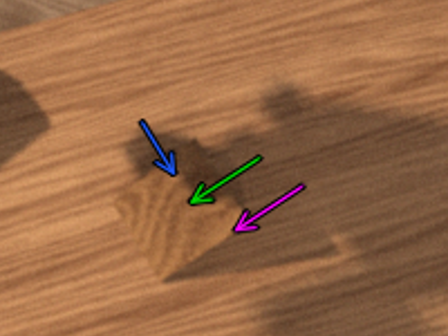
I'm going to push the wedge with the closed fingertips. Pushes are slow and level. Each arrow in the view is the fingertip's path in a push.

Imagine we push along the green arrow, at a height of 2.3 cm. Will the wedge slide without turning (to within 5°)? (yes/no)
yes
